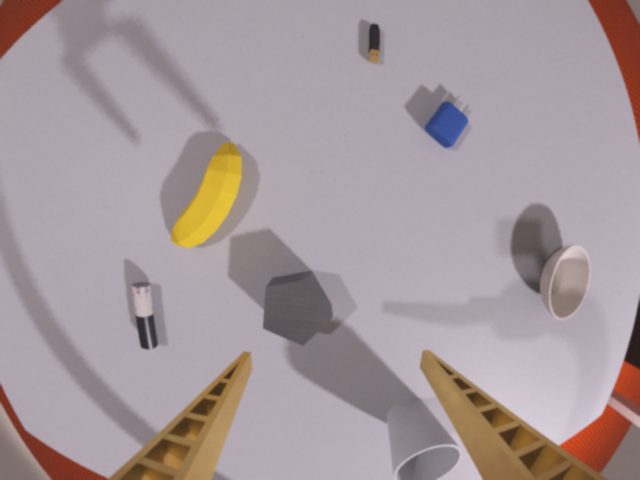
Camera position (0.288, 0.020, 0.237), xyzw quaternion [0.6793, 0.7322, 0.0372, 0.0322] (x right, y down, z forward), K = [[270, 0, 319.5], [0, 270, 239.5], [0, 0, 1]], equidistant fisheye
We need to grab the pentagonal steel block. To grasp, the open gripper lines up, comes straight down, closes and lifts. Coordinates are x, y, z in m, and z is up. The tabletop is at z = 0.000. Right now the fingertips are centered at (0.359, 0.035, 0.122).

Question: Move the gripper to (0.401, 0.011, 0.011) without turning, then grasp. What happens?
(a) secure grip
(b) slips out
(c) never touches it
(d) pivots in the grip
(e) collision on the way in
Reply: b

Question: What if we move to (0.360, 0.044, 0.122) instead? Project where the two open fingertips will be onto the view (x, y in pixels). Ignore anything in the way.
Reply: (270, 365) and (436, 359)

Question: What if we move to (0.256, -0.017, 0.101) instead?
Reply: (180, 153) and (334, 147)

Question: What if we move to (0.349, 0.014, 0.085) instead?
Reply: (232, 312) and (370, 315)

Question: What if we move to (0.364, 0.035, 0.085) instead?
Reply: (265, 337) and (399, 336)

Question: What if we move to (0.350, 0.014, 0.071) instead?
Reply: (239, 306) and (367, 309)

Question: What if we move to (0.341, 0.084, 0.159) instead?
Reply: (367, 384) and (546, 352)

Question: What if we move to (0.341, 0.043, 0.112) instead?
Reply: (271, 323) and (434, 320)
